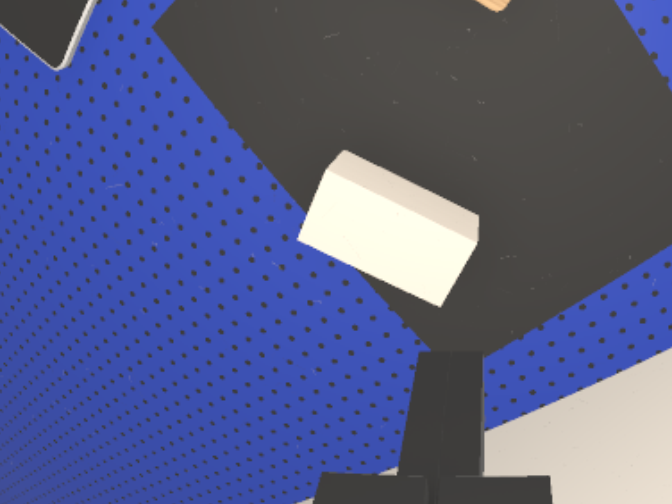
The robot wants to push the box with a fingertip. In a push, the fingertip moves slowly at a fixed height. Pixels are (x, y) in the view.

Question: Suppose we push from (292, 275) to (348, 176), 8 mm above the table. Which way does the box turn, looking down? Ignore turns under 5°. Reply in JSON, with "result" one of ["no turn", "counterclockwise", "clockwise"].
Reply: {"result": "clockwise"}
